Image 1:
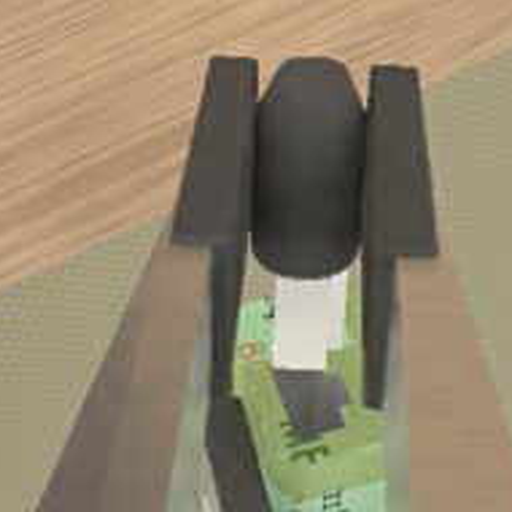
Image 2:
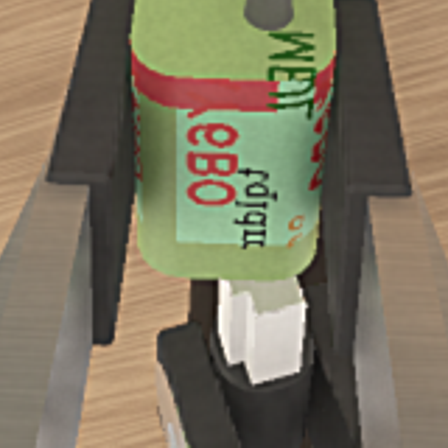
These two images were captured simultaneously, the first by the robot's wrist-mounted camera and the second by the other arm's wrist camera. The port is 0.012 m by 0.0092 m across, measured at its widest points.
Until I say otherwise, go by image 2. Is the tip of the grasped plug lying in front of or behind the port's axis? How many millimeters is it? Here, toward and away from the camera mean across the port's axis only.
Behind, 0.2 mm
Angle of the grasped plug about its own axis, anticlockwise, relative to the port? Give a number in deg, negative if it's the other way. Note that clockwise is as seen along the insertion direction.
-18
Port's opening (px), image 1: (307, 397)
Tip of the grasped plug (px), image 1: (299, 334)
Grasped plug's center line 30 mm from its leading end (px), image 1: (309, 145)
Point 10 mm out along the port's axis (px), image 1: (310, 341)
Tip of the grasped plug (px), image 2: (266, 269)
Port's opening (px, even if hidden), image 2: (257, 211)
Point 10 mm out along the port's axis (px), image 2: (254, 262)
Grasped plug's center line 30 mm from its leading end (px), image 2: (258, 401)
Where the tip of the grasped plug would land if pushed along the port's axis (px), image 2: (270, 211)
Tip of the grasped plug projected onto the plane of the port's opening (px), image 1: (295, 399)
